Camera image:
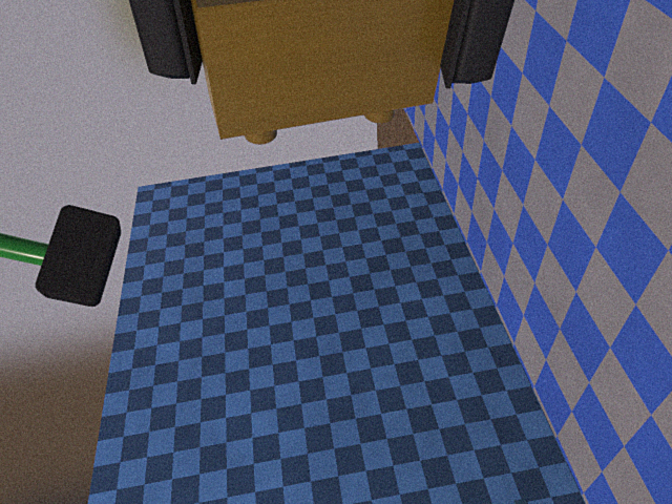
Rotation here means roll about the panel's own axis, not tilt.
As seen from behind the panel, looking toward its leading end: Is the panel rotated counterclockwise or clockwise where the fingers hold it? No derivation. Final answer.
Counterclockwise
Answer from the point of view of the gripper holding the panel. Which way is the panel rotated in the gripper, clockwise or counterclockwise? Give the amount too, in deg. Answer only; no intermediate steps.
16° counterclockwise
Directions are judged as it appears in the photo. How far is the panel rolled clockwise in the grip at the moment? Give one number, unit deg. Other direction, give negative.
-16
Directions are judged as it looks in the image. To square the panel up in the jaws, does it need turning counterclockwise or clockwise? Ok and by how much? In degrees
16° clockwise
